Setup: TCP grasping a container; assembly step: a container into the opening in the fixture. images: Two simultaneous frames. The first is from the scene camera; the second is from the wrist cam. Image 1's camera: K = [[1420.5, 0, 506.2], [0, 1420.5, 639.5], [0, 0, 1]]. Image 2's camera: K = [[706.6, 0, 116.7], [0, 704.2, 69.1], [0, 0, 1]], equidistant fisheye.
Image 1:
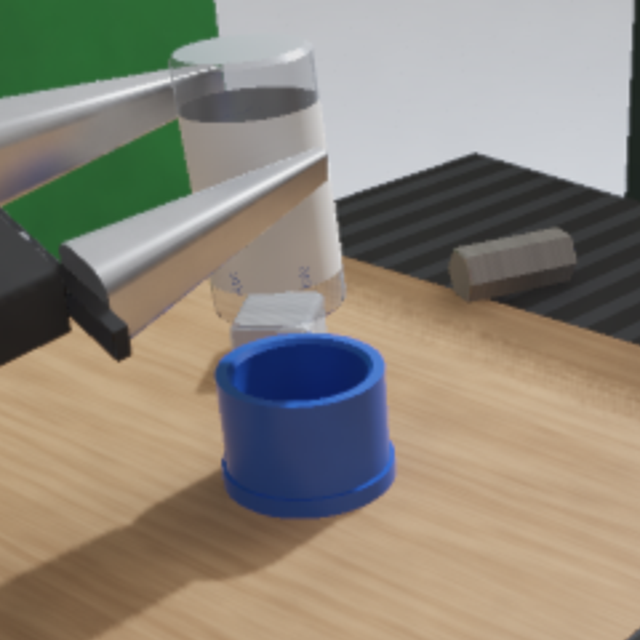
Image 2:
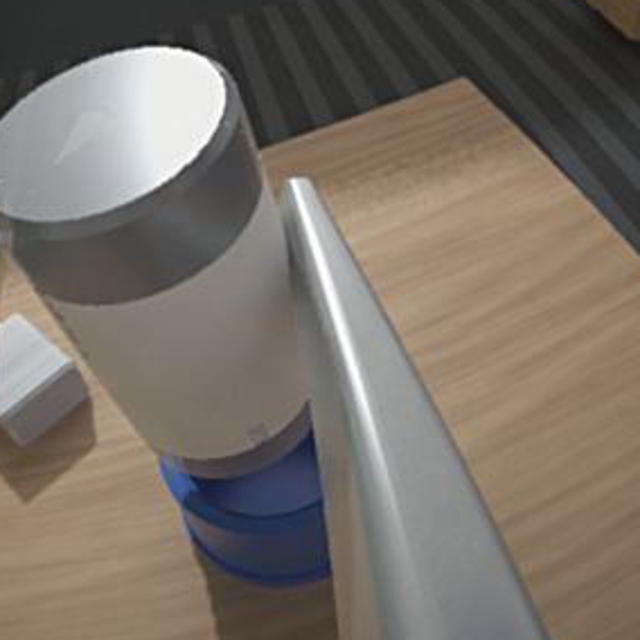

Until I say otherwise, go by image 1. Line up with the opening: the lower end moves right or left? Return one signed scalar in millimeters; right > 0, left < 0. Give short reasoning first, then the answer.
Lower end at [281, 306], opening at [300, 368]
Gap along the axis ≈ 23.4 mm
Pushed straight in, it lands at [287, 363]
Its miss has a component of 12.3 px left
Scale that way ≈ 2.61 px/mm
Offset = 12.3 / 2.61 = 4.7 mm
Answer: 4.7
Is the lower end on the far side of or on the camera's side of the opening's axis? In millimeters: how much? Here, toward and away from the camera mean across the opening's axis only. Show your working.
Image 1: lower end at [281, 306], opening at [300, 368]
Image 2: lower end at [230, 395], opening at [269, 429]
Let g be the gap along the axis, d the offset away from image 1's camera, and s the offset to the right in image 1
s ≈ -4.7 mm
In image 1 it looks 23.5 mm out along the axis: 0.9 g + 0.43 d = 23.5
In image 2 it looks -7.2 mm across the axis (right is positive): -0.75 d + 0.66 s = -7.2
Solving: g = 23.5 mm, d = 5.5 mm
Answer: Far side, 5.5 mm
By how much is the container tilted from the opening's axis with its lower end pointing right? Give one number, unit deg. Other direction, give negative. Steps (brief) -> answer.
Lower end at [281, 306]
50 mm back along its center line: [259, 172]
If it were straight, that would be at [267, 174]
The difference has a component of 7.8 px left
At about 2.82 px/mm, that's 7.8 / 2.82 = 2.8 mm
Its top leans asin(2.8 / 50) = 3° that way, so its lower end points right
Answer: 3
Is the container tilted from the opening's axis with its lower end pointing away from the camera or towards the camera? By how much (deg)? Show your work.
If it were straight, the container would be seen about 67° from end-on
It's seen about 70° from end-on
Its top leans 70 - 67 = 3° away from the camera, so its lower end points towards the camera
Answer: Towards, 3°
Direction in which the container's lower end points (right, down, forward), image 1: [0.07, 0.82, 0.56]
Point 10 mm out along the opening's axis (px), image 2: [265, 412]
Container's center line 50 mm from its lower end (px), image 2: [171, 278]
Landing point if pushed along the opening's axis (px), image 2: [245, 436]
